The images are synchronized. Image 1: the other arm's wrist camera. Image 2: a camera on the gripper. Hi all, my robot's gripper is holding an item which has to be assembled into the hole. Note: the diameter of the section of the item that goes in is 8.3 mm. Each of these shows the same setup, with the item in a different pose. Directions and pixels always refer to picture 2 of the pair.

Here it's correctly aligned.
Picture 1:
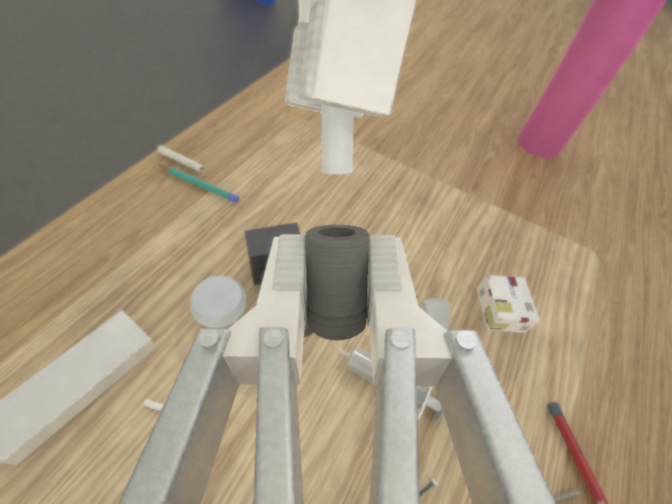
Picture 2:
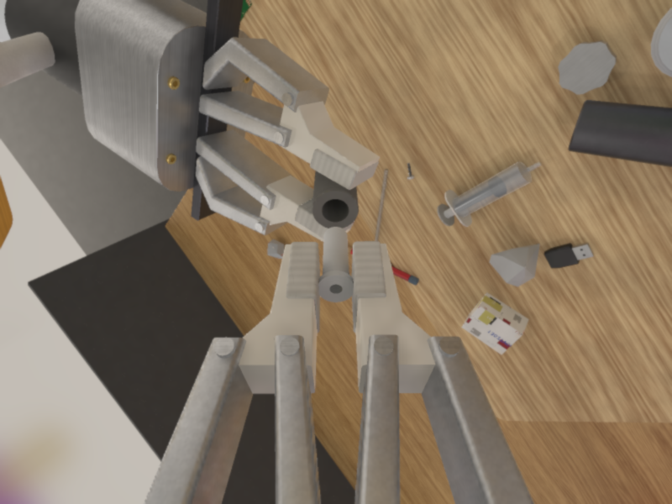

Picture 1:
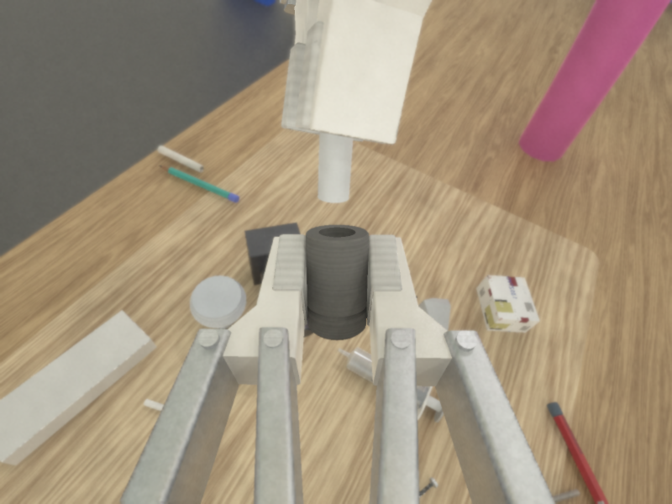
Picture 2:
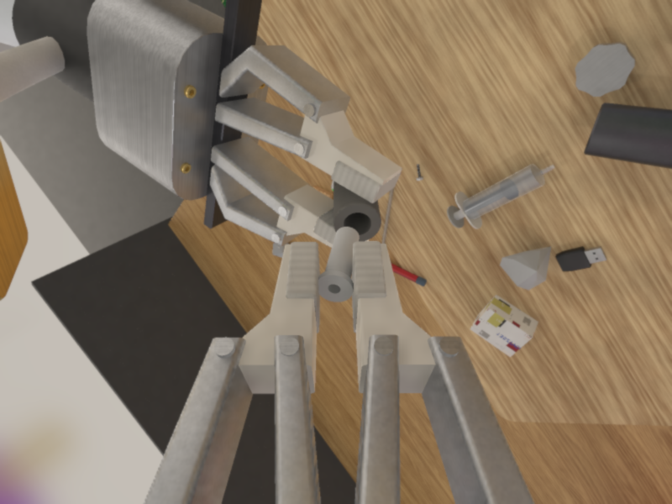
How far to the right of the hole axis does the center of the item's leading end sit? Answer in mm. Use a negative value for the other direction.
-3.9
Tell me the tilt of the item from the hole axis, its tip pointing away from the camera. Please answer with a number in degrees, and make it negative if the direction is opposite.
1
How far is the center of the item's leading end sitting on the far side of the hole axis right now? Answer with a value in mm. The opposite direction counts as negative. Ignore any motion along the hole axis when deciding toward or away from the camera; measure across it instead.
-2.7
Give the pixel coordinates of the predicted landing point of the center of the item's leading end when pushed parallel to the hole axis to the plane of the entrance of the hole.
(346, 219)
